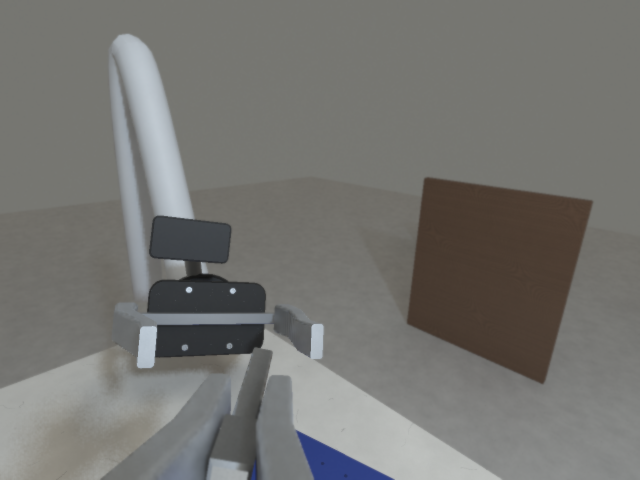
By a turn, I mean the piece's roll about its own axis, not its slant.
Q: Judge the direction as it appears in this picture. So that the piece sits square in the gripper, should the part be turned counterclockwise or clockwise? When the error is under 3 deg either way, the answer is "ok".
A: counterclockwise

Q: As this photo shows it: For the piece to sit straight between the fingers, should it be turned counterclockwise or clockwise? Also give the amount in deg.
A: counterclockwise, 10.1 deg

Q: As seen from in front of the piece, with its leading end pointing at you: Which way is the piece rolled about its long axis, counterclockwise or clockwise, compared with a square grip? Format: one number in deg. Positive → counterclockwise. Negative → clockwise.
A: 10.1
